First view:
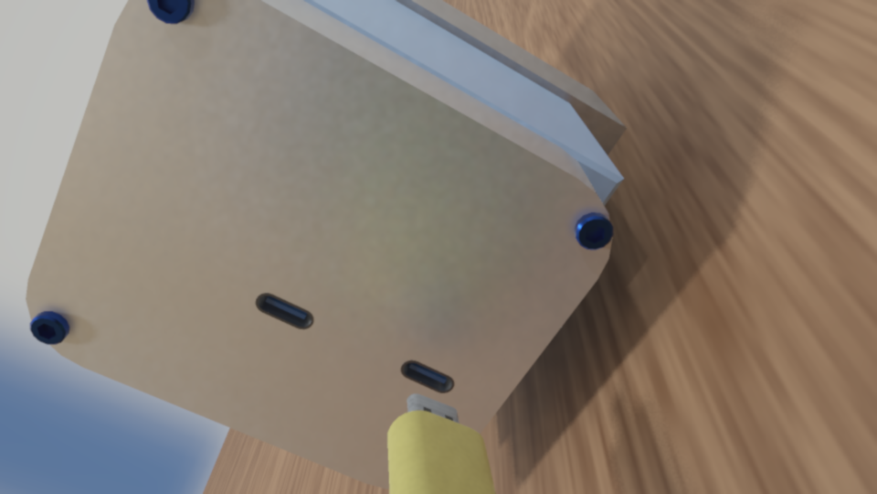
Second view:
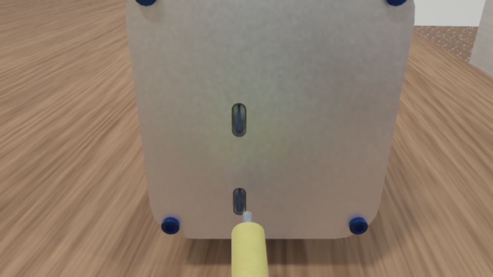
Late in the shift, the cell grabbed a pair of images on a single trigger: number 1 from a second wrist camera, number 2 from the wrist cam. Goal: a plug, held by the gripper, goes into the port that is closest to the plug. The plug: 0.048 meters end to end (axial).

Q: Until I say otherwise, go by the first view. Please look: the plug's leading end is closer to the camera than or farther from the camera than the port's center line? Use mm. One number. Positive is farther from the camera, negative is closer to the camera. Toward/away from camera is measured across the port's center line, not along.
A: -2.0

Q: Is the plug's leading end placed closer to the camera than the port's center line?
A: Yes

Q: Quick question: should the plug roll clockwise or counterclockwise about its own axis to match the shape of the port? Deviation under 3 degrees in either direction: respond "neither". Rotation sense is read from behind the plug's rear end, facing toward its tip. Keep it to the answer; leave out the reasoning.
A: neither

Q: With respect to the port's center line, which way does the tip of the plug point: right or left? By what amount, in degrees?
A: 5 degrees left

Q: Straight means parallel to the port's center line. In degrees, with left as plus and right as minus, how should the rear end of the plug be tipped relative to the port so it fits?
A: +5°
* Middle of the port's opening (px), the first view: (427, 376)
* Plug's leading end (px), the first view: (432, 405)
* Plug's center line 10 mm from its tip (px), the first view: (438, 453)
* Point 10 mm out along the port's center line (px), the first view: (427, 417)
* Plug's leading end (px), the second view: (247, 222)
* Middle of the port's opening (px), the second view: (239, 201)
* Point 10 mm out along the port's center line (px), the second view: (239, 223)
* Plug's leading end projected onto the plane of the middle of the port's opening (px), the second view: (246, 200)
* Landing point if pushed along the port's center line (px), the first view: (432, 367)
